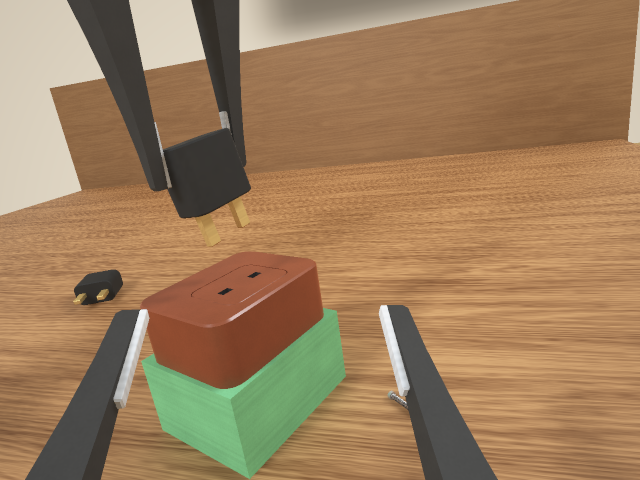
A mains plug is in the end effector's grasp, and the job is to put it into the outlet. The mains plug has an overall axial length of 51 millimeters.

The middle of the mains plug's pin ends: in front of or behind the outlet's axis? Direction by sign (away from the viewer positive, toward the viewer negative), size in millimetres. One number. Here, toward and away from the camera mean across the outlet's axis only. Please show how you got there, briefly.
Tip at (229, 234), outlet at (240, 282)
Gap along the axis ≈ 27.3 mm
Pushed straight in, it lands at (240, 282)
Its miss has a component of 0.7 px away from the viewer
Scale that way ≈ 0.69 px/mm
Offset = 0.7 / 0.69 = 1.0 mm
Answer: 1.0
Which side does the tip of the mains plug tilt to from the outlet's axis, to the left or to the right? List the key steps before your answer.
Tip at (229, 234)
50 mm back along its center line: (192, 142)
If it were straight, that would be at (209, 137)
The difference has a component of 17.7 px to the left
At about 2.11 px/mm, that's 17.7 / 2.11 = 8.4 mm
Its upper end leans asin(8.4 / 50) = 10° that way, so its tip points to the right
Answer: Right
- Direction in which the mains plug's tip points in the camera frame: [0.30, 0.89, 0.34]
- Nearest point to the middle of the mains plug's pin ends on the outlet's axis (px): (230, 235)
